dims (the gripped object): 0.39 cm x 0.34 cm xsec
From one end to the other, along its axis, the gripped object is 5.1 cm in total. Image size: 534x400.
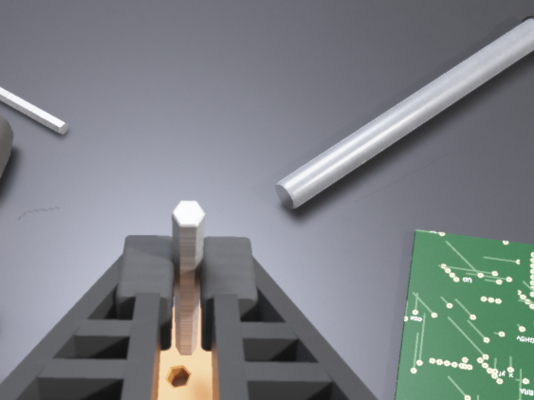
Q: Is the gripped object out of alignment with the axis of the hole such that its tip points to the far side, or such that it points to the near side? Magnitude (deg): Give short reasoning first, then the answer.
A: Tip at [186, 347]
50 mm back along its center line: [188, 218]
If it were straight, that would be at [133, 169]
The difference has a component of 57.8 px to the near side
At about 6.45 px/mm, that's 57.8 / 6.45 = 9.0 mm
Its upper end leans asin(9.0 / 50) = 10° that way, so its tip points to the far side
Answer: 10° to the far side
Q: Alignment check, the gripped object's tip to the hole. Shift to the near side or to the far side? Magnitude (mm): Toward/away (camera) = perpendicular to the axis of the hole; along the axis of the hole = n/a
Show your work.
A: Tip at [186, 347], hole at [178, 376]
Gap along the axis ≈ 8.5 mm
Pushed straight in, it lands at [191, 366]
Its miss has a component of 5.3 px to the far side
Scale that way ≈ 4.73 px/mm
Offset = 5.3 / 4.73 = 1.1 mm
Answer: 1.1 mm to the near side
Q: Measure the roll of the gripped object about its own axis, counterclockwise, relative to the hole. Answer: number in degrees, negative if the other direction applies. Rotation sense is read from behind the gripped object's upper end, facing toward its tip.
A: -10
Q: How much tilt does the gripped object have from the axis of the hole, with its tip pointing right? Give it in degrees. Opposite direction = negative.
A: -5
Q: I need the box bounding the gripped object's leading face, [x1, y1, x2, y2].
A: [176, 338, 196, 356]
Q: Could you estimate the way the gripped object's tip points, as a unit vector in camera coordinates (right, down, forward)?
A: [-0.02, 0.40, 0.92]
